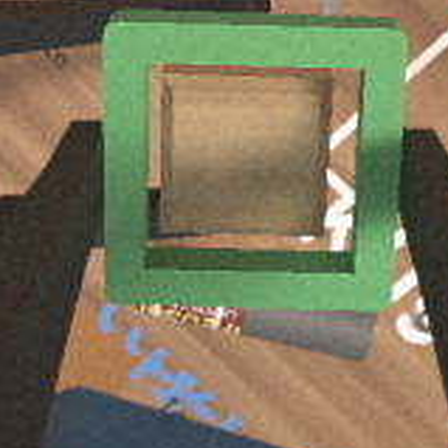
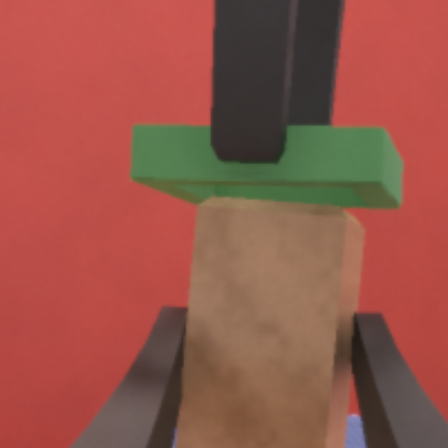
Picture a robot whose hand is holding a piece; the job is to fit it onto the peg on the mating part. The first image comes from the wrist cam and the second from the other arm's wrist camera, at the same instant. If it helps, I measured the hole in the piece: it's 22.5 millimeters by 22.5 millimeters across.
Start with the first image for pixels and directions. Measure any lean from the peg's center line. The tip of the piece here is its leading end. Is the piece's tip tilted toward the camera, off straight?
No.
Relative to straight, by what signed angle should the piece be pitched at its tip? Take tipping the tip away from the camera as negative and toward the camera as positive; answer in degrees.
+3.2°
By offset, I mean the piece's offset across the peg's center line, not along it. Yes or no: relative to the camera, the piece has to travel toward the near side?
No
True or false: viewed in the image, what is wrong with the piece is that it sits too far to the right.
True
